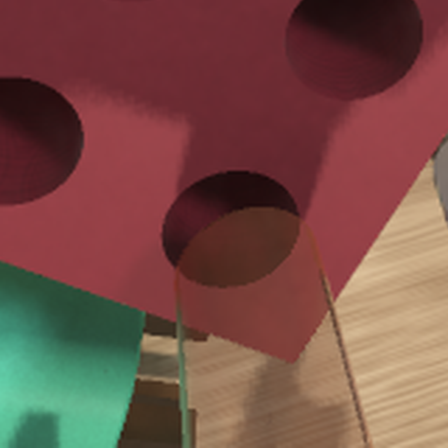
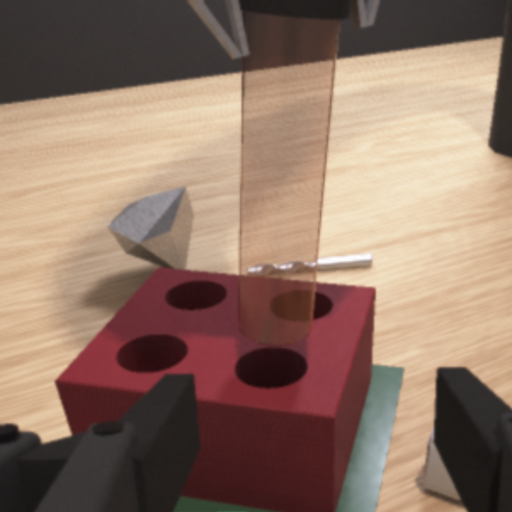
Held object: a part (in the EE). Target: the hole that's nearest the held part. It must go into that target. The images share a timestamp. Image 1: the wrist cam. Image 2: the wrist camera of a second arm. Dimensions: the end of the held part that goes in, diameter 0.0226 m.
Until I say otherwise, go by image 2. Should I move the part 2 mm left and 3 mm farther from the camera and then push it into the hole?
No. That move goes the wrong way. Swing the part's rear end 6° left and 2° closer to the camera, pivoting on its tip. Move the part 2 mm left and 3 mm closer to the camera. Then guide it straight in.
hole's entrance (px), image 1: (231, 230)
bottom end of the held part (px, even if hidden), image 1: (247, 266)
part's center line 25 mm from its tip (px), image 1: (271, 408)
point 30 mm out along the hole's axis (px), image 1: (231, 389)
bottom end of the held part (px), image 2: (274, 329)
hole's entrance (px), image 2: (271, 366)
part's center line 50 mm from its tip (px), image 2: (283, 158)
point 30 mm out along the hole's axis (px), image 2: (265, 279)
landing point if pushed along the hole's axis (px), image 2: (276, 360)
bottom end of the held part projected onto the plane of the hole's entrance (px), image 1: (246, 213)
